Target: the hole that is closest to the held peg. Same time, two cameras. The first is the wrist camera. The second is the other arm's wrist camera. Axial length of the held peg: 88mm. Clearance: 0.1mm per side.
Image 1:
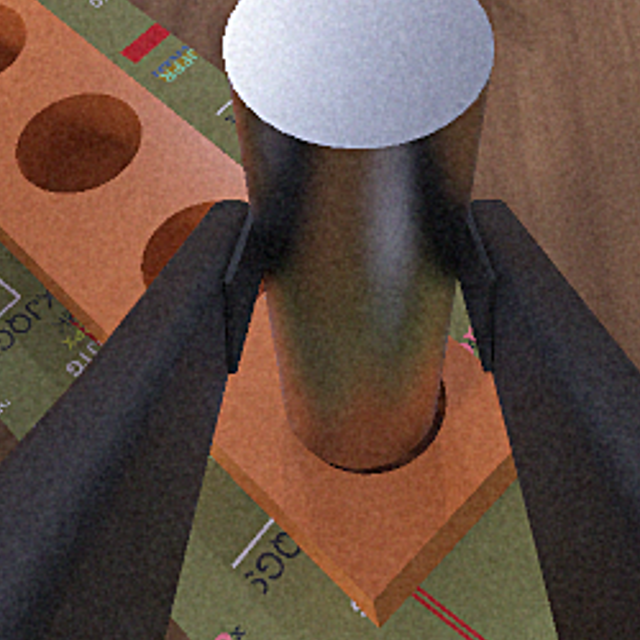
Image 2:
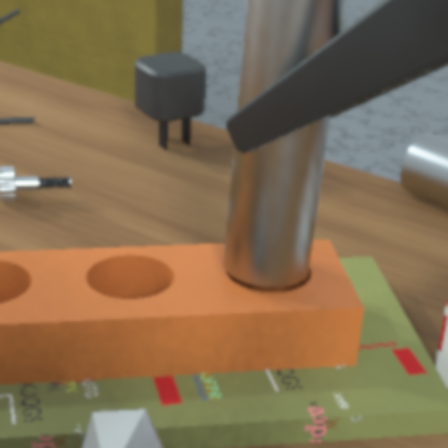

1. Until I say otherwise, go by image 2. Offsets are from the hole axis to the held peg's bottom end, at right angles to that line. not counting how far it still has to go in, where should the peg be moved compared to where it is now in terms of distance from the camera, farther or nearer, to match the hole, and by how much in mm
farther, 1.1 mm

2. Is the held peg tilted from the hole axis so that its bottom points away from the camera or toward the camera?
Toward

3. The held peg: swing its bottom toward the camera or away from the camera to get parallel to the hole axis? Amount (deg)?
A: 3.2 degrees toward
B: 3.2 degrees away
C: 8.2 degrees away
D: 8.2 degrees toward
B

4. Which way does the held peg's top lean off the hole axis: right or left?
Right

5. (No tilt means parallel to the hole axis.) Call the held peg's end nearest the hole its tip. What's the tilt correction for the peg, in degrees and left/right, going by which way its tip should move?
2.3° right

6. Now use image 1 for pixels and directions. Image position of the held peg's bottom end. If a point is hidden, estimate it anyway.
[360, 393]

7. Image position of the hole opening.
[369, 399]

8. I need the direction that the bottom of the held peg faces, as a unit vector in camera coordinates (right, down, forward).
[0.00, 0.54, 0.84]

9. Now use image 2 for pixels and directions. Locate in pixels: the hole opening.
[268, 270]

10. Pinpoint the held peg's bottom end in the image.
[265, 266]

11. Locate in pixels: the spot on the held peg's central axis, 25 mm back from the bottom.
[274, 192]

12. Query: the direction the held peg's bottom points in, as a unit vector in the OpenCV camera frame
[-0.08, 0.87, 0.48]

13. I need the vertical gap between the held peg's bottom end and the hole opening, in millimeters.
2.0

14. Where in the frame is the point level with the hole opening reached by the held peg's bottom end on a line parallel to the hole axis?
[265, 272]

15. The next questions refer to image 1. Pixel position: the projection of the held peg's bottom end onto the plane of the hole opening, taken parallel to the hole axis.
[361, 398]
